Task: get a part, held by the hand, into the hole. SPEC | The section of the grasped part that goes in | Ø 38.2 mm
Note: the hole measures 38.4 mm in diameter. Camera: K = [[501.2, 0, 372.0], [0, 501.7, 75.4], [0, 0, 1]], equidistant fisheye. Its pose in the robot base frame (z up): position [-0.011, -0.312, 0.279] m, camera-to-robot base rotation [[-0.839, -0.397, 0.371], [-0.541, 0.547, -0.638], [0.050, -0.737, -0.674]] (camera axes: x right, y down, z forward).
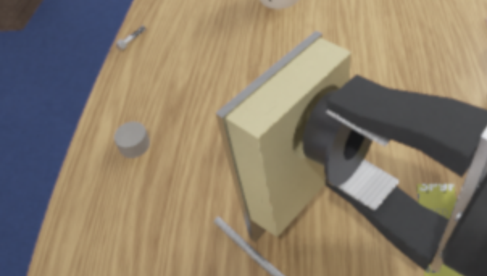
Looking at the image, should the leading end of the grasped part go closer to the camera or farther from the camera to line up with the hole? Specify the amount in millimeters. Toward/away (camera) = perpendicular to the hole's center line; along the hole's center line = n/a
0.0 mm
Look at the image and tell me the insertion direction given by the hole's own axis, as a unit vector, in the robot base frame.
[1.00, 0.00, 0.00]
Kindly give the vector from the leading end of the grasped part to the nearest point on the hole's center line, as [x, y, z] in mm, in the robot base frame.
[0.0, 0.0, 0.0]
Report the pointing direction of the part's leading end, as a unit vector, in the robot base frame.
[1.00, 0.06, -0.05]
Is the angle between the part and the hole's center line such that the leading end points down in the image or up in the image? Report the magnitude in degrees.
down, 4°
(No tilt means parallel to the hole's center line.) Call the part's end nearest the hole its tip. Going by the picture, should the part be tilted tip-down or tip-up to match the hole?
tip-up
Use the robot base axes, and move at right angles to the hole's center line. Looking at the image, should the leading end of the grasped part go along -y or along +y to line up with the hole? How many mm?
0.0 mm
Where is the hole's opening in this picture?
(318, 122)
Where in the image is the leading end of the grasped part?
(323, 125)
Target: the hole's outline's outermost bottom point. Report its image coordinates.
(300, 154)
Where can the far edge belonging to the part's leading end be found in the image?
(336, 132)
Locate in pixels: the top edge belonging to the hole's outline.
(336, 89)
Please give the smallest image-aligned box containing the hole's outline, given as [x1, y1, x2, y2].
[295, 88, 339, 155]
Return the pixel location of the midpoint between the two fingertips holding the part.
(339, 133)
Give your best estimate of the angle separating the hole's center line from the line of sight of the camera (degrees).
65°
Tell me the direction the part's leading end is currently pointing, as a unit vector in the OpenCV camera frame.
[-0.87, -0.33, 0.37]
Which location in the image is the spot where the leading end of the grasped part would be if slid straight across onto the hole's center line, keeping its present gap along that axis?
(323, 125)
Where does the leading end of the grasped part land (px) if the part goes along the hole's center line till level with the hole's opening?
(318, 122)
